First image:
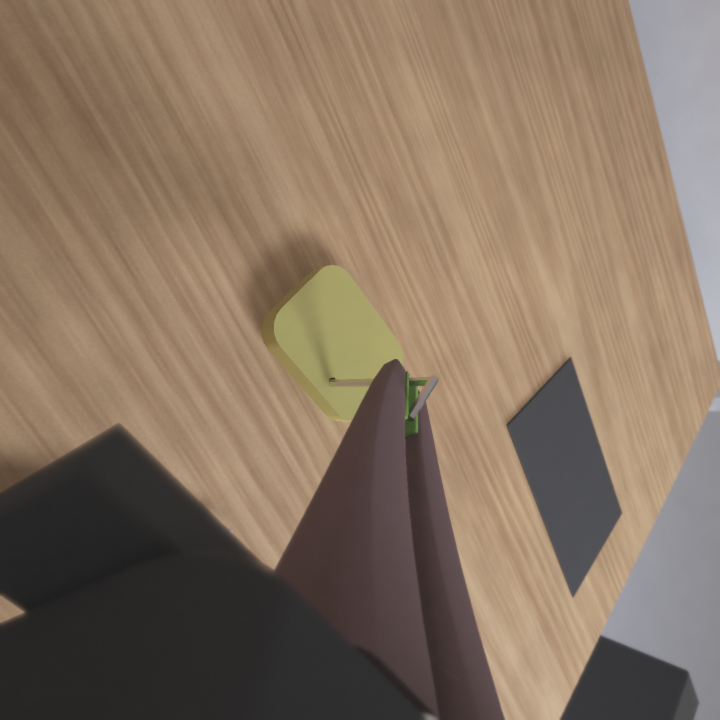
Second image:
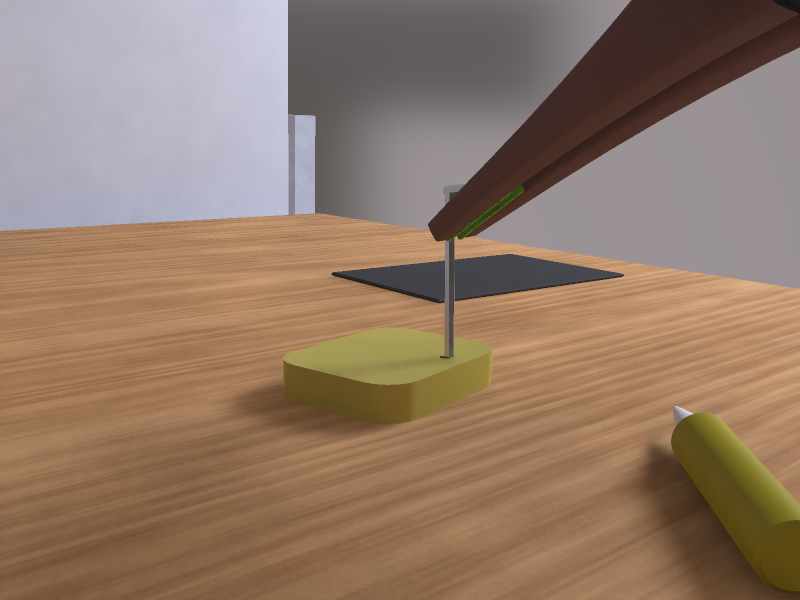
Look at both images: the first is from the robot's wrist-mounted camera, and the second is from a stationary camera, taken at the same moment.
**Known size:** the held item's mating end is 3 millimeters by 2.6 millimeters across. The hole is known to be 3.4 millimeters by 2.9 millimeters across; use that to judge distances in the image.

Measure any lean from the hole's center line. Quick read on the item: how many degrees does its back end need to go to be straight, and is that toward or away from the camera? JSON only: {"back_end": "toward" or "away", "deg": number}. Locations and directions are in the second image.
{"back_end": "toward", "deg": 10}
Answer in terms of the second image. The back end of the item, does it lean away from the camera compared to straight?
Yes
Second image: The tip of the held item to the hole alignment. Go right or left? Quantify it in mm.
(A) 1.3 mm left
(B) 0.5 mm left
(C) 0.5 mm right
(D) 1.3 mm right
A
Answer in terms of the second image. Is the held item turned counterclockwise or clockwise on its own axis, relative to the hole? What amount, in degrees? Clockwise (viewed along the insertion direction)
Unclear from this view: probably between 12 deg clockwise and 25 deg counterclockwise. I'd look again from closer, or from another side.
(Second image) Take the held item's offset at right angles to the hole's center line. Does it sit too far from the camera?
No.
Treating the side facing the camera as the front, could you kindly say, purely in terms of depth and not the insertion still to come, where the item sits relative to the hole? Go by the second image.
In front of it
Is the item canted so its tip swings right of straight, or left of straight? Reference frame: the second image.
Right
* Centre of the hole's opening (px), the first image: [332, 380]
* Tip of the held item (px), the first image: [330, 383]
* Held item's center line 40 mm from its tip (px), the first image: [412, 381]
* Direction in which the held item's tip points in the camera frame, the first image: [-0.73, 0.04, 0.68]
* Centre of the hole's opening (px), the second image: [444, 357]
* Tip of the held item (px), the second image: [449, 356]
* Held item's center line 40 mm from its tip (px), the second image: [449, 218]
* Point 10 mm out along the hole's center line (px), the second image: [445, 323]
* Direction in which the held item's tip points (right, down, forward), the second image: [0.00, 1.00, 0.03]
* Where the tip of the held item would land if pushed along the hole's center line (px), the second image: [449, 358]
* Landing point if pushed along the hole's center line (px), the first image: [330, 383]
